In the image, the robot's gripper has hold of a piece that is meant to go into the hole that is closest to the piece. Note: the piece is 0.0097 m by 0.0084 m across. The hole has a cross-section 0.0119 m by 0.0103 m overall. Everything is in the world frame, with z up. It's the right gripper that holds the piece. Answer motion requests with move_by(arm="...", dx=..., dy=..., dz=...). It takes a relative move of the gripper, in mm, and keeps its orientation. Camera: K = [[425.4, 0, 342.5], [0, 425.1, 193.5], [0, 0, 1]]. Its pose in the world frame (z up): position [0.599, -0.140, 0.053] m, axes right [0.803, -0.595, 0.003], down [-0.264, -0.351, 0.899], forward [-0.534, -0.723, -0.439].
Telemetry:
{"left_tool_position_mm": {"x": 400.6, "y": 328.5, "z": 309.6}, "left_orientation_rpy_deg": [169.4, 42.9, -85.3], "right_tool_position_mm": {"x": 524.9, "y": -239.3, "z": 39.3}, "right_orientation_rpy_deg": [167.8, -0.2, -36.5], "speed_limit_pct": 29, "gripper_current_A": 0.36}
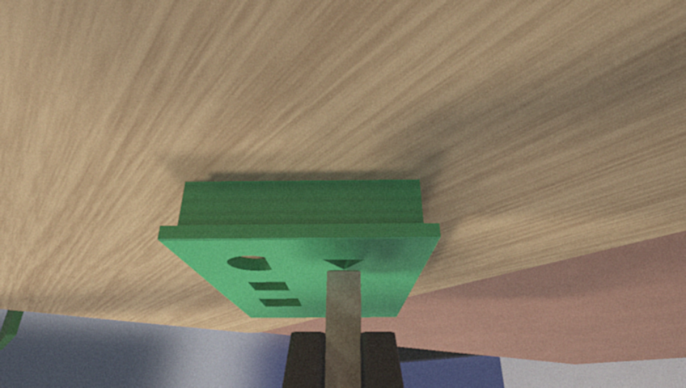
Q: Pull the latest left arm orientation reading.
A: [169.4, 42.9, -85.3]

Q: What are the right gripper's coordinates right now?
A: {"x": 524.9, "y": -239.3, "z": 39.3}
